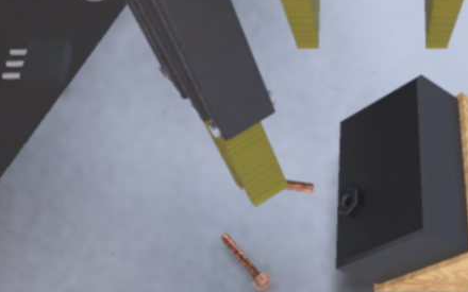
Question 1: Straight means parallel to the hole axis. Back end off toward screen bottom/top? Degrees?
Toward screen bottom, 13°
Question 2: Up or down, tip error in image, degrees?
Up 13°
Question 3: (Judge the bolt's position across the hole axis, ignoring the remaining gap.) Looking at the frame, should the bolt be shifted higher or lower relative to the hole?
Higher
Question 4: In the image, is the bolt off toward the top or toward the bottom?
Bottom
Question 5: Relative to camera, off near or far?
Near
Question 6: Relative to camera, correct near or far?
Far
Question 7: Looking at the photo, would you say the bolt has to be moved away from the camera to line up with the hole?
Yes
